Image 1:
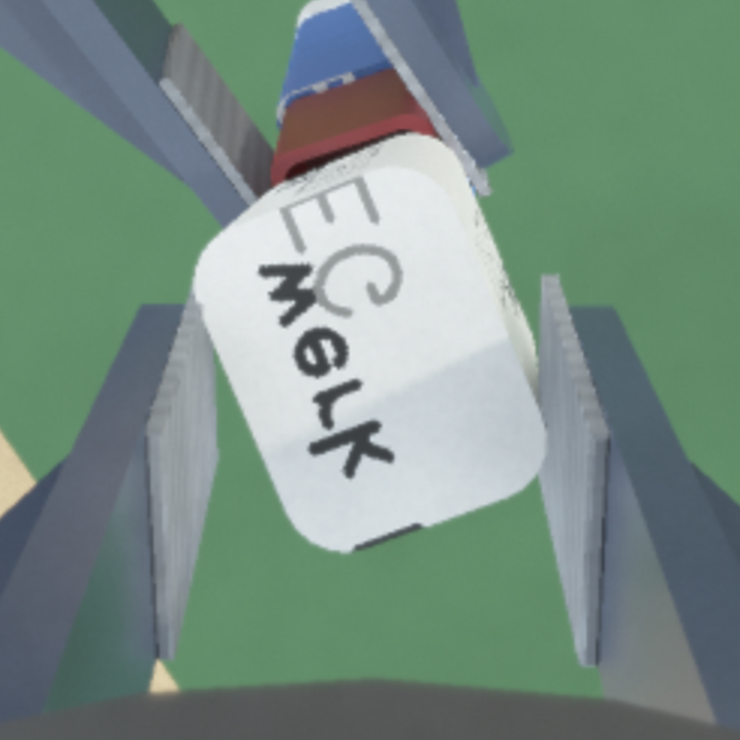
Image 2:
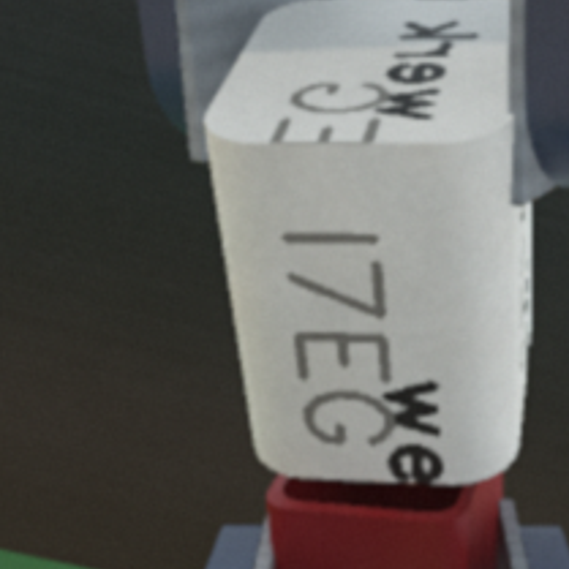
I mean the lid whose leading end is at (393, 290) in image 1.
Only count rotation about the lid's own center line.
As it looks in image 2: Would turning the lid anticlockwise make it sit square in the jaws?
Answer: no
